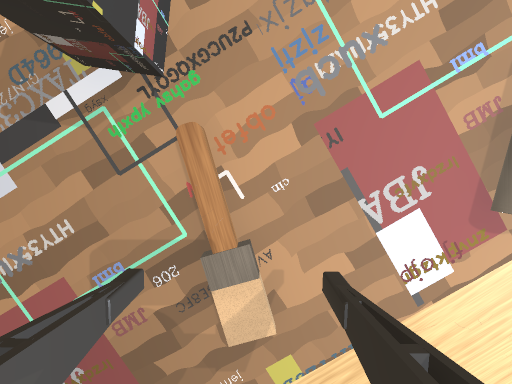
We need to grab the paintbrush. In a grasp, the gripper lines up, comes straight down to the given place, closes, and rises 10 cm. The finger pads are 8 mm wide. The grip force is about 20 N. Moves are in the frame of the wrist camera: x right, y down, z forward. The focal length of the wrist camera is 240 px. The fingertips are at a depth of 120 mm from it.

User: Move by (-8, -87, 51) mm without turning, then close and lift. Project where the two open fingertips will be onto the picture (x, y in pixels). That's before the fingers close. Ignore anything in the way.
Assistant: (166, 130) and (290, 133)

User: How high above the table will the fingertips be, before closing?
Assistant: 4 mm

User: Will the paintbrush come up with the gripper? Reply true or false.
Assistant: true

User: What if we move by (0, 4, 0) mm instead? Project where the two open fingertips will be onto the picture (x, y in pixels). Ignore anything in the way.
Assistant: (143, 286) and (321, 289)

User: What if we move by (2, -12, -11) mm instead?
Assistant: (138, 261) and (334, 264)

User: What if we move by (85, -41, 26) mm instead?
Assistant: (303, 195) and (449, 198)

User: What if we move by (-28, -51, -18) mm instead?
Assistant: (57, 173) and (267, 177)
